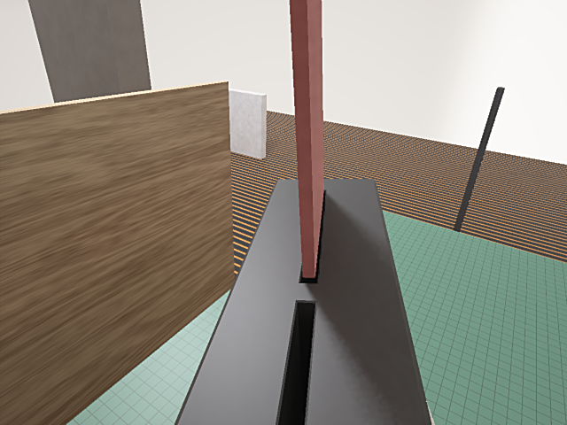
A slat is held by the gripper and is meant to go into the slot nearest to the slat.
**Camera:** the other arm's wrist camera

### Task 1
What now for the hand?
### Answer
It's lined up and straight, so slide it straight in.
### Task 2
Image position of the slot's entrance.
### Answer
(315,226)
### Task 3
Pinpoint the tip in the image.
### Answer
(315,223)
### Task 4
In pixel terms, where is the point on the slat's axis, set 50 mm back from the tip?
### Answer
(310,16)
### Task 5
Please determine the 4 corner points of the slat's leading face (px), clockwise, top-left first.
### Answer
(316,188), (324,188), (315,278), (302,278)
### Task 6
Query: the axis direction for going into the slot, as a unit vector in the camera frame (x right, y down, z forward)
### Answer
[0.06, 0.89, 0.45]
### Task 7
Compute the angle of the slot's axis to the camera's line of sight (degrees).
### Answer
61 degrees
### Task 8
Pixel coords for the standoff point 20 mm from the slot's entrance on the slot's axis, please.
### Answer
(313,156)
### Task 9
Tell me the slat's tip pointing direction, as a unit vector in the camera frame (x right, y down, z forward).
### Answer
[0.06, 0.89, 0.45]
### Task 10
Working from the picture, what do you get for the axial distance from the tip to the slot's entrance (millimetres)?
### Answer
0.8 mm
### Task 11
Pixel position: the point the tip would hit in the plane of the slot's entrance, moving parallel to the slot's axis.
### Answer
(315,226)
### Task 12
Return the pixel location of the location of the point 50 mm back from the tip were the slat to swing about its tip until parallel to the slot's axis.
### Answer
(310,16)
